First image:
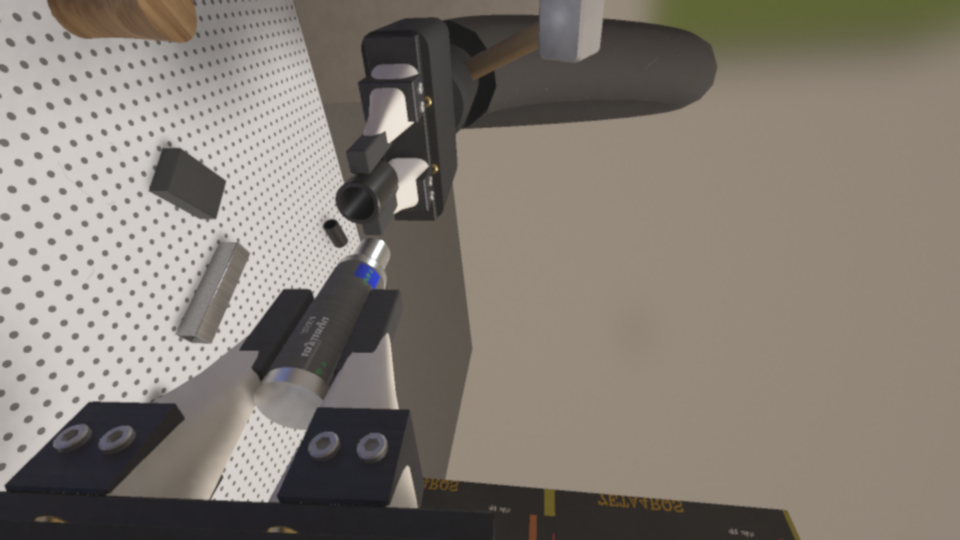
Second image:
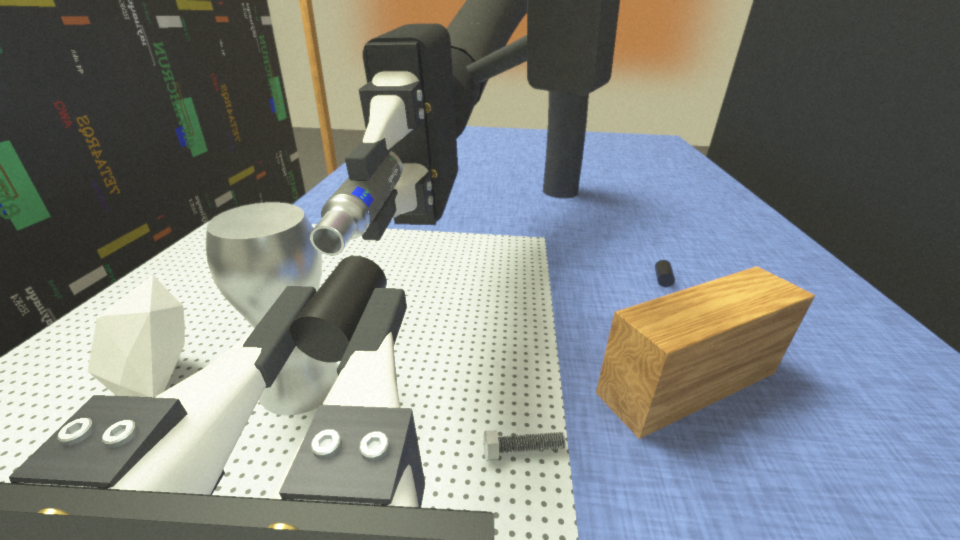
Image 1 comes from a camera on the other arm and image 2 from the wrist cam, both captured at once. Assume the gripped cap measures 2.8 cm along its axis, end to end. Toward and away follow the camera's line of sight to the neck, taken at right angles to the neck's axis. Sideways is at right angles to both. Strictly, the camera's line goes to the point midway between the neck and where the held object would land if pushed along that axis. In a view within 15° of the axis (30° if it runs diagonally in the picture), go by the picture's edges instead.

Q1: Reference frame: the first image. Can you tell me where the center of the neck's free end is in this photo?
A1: (374, 251)
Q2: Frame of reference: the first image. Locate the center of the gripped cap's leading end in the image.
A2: (357, 203)
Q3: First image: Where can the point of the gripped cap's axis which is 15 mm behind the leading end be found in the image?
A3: (369, 189)
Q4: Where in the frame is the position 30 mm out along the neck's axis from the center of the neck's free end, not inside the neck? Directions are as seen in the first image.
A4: (394, 213)
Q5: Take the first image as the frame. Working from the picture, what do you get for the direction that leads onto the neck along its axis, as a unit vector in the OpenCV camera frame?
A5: [-0.07, 0.56, -0.83]
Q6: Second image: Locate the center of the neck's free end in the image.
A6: (327, 241)
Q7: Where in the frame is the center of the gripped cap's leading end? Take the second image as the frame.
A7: (362, 276)
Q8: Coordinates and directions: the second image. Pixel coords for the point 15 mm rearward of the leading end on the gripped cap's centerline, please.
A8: (341, 307)
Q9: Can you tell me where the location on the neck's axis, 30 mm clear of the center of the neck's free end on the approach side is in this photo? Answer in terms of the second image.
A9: (282, 298)
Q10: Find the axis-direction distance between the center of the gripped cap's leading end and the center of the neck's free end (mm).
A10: 9.9
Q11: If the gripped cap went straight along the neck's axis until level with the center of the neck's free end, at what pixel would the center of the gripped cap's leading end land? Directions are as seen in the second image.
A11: (372, 259)
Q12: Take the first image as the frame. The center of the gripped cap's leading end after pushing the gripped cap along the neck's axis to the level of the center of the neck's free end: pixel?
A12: (348, 216)
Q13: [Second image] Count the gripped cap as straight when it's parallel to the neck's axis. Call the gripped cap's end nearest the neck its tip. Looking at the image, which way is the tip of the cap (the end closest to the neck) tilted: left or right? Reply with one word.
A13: right
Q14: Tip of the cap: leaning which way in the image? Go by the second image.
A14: Right
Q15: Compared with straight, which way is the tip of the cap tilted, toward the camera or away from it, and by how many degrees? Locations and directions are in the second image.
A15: Toward the camera, 2.3°
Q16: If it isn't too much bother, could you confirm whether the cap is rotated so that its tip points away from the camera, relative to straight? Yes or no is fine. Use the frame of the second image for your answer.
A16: No
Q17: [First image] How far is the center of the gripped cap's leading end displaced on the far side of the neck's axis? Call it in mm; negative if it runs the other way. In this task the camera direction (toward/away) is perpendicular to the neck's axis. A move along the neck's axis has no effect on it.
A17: -7.1
